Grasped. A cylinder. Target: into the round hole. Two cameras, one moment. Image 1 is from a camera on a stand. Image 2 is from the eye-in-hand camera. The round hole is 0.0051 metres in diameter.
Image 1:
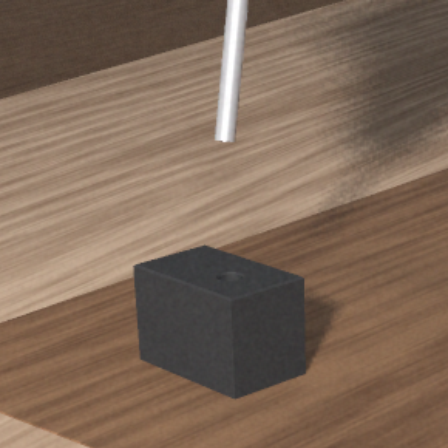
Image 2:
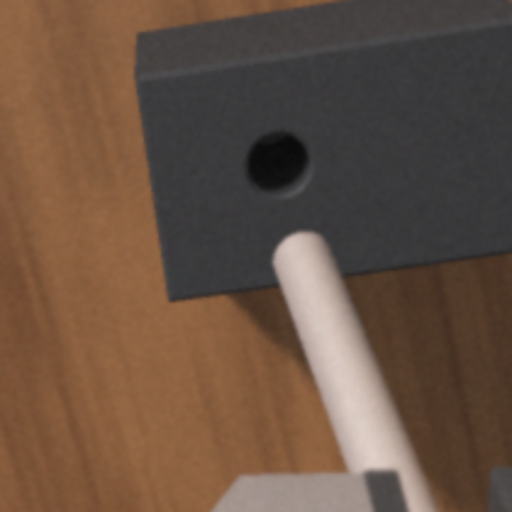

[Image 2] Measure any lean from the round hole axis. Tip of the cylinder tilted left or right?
Left

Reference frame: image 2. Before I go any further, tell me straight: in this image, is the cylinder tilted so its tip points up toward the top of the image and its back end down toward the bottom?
Yes

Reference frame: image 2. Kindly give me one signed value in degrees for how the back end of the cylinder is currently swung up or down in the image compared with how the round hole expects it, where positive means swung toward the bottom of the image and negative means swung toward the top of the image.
+14°
